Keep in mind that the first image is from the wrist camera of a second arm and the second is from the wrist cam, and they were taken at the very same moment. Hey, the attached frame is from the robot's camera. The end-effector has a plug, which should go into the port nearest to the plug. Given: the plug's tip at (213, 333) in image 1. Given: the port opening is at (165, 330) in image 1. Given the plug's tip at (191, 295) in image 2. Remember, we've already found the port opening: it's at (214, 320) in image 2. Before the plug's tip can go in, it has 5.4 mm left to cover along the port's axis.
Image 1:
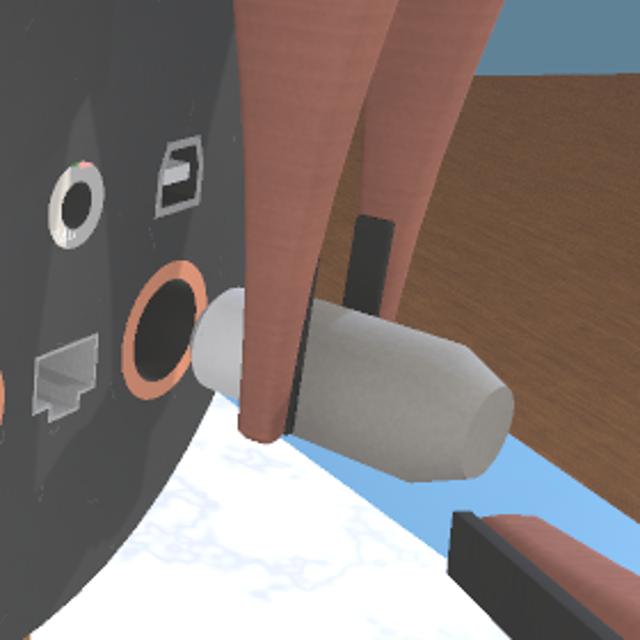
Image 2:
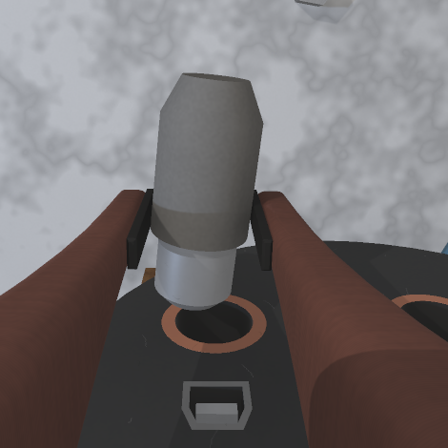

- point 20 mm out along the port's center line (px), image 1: (286, 370)
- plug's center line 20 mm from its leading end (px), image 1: (330, 376)
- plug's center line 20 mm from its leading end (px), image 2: (202, 200)
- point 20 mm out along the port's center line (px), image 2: (215, 226)
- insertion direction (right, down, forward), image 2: [-0.01, 0.97, 0.25]
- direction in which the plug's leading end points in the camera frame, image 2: [-0.11, 0.96, 0.25]
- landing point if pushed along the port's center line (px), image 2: (191, 319)
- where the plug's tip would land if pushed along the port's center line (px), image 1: (182, 324)
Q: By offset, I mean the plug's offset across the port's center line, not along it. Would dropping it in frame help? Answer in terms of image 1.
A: Yes
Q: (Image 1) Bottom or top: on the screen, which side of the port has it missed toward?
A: top
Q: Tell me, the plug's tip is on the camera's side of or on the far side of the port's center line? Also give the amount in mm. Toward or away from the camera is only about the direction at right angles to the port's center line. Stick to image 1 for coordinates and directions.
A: 4.1 mm to the far side
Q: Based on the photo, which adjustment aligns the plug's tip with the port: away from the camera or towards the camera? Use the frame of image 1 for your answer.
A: towards
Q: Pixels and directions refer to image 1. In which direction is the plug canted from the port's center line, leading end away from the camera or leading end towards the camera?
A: away
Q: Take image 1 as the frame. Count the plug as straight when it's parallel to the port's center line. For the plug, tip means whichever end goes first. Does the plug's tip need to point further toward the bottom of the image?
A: Yes
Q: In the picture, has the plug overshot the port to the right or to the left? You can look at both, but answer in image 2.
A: It has overshot to the left.
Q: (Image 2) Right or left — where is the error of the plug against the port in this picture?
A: Left
